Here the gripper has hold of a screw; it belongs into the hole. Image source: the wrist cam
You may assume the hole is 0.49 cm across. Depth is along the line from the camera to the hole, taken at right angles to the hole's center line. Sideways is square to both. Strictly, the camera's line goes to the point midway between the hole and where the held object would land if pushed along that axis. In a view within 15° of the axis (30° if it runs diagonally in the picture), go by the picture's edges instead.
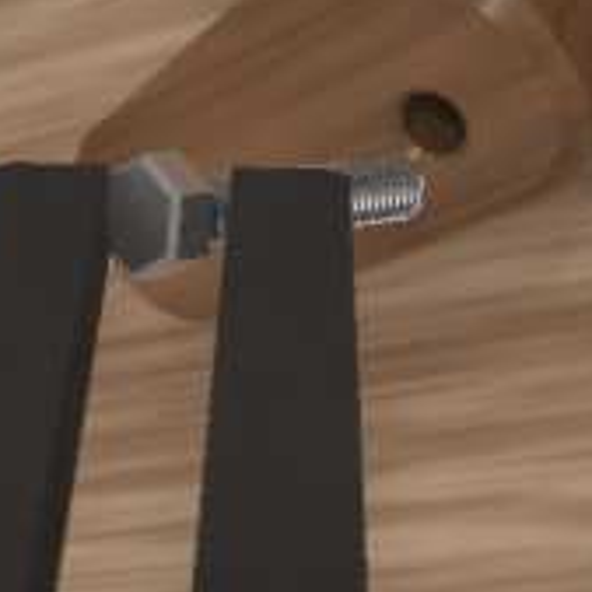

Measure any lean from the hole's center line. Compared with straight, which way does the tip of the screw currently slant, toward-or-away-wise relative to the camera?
Away from the camera
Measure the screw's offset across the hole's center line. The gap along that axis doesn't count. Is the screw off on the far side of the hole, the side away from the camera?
No
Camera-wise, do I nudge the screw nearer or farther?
farther
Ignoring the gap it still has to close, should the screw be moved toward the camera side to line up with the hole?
No
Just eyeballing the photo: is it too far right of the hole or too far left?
It's too far right.
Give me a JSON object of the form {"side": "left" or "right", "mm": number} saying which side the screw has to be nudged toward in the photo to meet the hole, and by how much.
{"side": "left", "mm": 1.2}
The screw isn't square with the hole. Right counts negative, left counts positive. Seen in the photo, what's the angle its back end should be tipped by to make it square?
-27°
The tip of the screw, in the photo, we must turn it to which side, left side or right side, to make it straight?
left
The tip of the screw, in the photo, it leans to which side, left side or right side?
right
